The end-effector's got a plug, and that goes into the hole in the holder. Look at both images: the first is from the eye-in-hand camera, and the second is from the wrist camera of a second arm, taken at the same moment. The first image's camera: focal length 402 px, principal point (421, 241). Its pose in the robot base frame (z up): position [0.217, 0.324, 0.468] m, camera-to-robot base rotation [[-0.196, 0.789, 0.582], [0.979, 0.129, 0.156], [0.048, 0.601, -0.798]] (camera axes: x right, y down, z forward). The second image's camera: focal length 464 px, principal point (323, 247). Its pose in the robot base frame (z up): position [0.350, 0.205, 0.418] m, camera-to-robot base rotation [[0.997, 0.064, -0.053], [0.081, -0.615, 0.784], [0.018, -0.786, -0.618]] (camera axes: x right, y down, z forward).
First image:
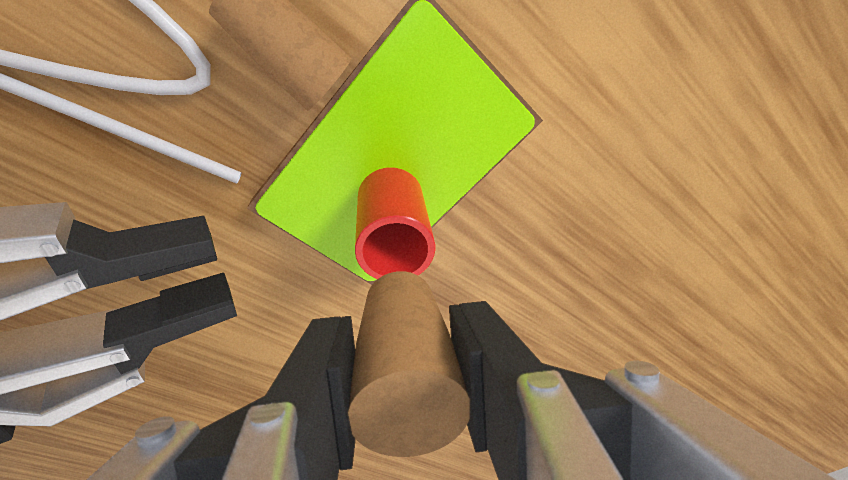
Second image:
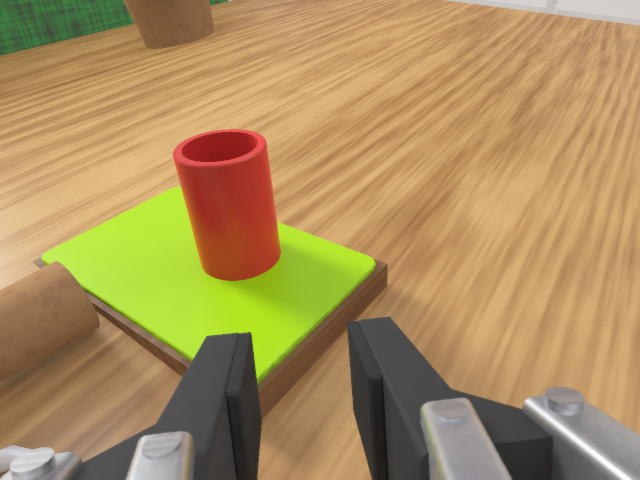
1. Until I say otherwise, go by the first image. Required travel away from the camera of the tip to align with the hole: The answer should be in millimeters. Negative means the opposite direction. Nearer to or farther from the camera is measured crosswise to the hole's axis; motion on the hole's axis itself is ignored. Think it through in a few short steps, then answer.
The first image: tip at (399, 299), hole at (395, 251)
The second image: tip at (180, 38), hole at (220, 145)
Let g be the gap along the axis, d the offset away from the first image's camera, and s the offset to the right in the first image
s ≈ -0.2 mm
In the first image it looks 14.2 mm out along the axis: 0.57 g + 0.82 d = 14.2
In the second image it looks 30.1 mm out along the axis: 0.93 g - 0.04 d + 0.37 s = 30.1
Solving: g = 32.2 mm, d = -5.1 mm
Final answer: +5.1
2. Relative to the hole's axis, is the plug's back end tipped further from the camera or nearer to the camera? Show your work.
If it were straight, the plug would be seen about 41° from end-on
It's seen about 35° from end-on
Its back end leans 41 - 35 = 6° nearer to the camera, so its tip points further from the camera
Final answer: nearer
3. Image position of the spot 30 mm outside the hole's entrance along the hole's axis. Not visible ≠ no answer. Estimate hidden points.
(400, 306)
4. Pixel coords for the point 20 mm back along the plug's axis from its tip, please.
(403, 345)
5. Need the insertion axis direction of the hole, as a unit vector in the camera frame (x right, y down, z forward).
[-0.11, -0.55, 0.83]
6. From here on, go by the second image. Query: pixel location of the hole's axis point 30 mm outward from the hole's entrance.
(200, 45)
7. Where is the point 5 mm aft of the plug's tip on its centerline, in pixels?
(174, 19)
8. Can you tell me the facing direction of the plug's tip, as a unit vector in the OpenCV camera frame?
[0.16, 0.80, 0.58]
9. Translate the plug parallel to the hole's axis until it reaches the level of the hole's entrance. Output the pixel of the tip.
(204, 147)
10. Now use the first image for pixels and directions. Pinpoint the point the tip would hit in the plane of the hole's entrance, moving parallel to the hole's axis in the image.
(394, 239)
